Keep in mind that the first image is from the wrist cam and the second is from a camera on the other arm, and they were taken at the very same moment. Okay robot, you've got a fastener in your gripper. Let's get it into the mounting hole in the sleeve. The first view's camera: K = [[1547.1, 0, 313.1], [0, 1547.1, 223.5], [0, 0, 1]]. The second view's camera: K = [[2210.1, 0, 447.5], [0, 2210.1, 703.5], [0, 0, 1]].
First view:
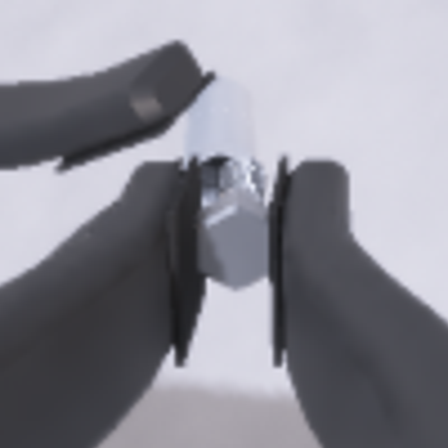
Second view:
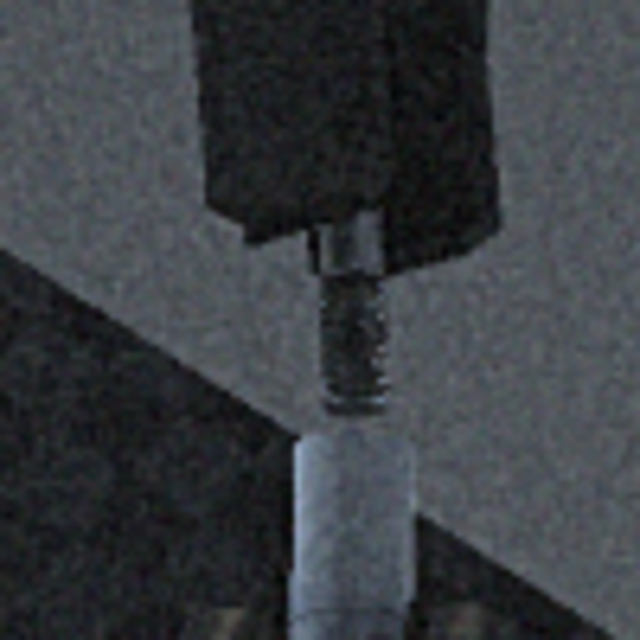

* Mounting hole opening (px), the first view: (220,179)
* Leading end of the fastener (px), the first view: (243,177)
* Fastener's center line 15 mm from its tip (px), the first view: (239,217)
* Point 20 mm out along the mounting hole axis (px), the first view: (221,235)
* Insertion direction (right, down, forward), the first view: [-0.06, -0.36, 0.93]
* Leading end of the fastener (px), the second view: (356,409)
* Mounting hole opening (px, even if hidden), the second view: (355,449)
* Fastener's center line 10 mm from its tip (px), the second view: (353,300)
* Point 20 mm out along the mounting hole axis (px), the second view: (357,230)
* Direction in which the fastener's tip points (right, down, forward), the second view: [0.03, 0.99, -0.17]
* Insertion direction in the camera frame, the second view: [0.00, 0.98, -0.20]
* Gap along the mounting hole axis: 4.8 mm
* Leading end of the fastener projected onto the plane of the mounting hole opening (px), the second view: (355,461)
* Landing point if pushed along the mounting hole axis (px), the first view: (242,165)
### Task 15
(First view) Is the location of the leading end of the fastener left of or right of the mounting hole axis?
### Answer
Right
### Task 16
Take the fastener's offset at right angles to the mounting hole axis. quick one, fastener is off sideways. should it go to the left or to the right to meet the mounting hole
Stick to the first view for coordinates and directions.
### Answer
to the left
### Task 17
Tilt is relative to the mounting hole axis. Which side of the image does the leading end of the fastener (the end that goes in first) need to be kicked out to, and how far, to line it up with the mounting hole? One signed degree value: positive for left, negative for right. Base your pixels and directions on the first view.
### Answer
3°
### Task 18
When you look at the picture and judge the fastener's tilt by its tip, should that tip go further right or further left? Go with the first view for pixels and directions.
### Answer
The tip should go further left.
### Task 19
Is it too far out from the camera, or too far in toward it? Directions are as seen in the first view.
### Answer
Too far in toward the camera, 1.9 mm.
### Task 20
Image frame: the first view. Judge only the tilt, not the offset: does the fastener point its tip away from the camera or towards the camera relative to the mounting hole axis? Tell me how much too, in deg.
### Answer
1° away
